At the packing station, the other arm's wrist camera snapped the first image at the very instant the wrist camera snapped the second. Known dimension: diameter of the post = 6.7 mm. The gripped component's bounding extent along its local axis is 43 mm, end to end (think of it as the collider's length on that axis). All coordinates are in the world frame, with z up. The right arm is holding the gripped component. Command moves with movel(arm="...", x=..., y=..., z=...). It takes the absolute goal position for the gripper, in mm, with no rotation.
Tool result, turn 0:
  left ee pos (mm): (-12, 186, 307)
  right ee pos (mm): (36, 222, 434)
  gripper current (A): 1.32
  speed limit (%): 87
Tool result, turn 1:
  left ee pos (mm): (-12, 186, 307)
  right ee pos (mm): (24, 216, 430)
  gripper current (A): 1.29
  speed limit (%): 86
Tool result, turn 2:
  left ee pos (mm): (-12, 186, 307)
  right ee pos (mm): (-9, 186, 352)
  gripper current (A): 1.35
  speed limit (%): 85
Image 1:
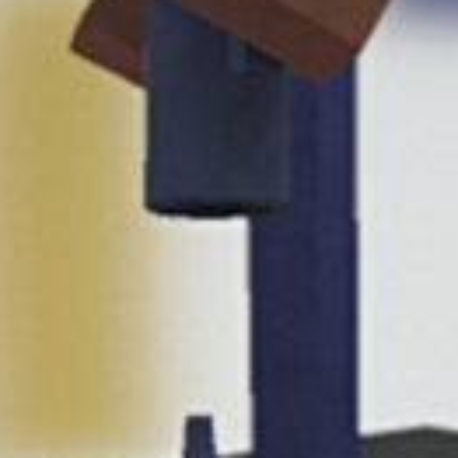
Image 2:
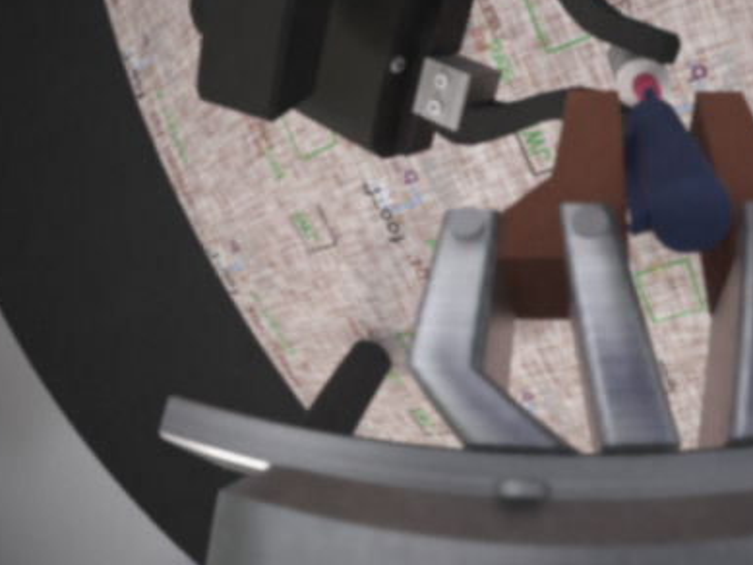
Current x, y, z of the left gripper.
(-12, 186, 307)
